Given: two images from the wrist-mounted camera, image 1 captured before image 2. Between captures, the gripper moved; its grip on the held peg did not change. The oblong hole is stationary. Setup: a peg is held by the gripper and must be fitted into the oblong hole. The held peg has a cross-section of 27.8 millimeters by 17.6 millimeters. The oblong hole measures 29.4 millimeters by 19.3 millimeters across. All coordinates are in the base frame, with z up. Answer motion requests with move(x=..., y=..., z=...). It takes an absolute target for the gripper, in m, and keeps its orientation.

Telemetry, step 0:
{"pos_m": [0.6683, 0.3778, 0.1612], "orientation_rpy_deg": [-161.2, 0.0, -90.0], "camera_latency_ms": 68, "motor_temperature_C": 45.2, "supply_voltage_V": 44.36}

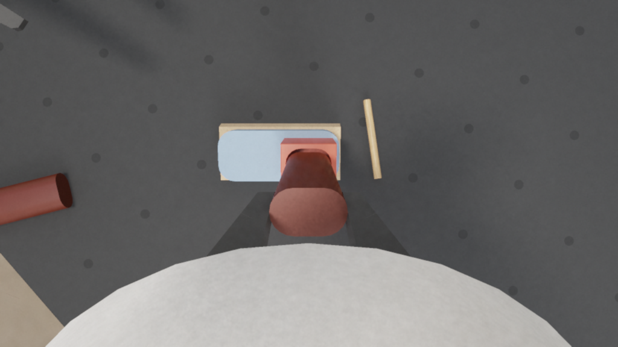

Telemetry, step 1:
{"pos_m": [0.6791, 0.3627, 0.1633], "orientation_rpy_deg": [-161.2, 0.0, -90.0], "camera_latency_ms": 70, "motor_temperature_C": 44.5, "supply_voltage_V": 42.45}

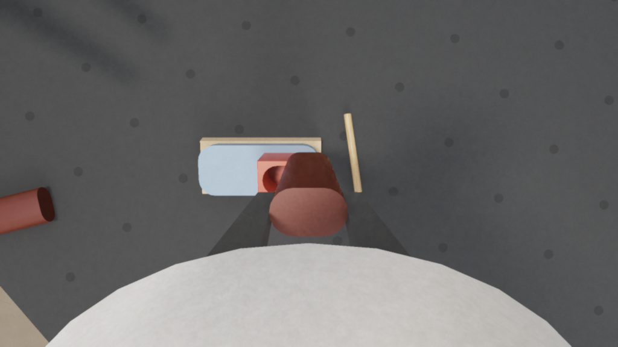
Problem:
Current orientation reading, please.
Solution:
[-161.2, 0.0, -90.0]

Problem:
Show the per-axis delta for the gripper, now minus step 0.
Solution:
[0.0108, -0.0151, 0.0021]
